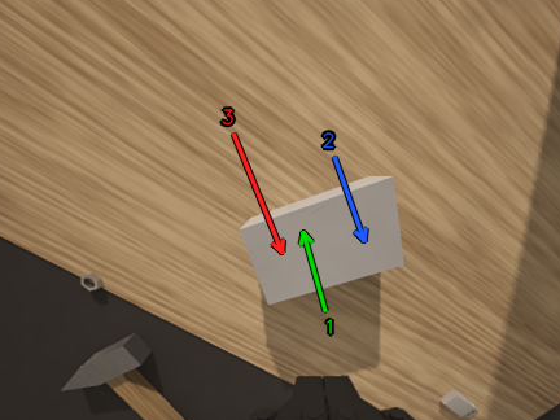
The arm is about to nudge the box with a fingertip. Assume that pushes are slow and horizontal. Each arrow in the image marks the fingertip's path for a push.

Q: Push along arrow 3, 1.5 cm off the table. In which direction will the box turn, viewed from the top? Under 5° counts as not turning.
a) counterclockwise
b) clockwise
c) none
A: a
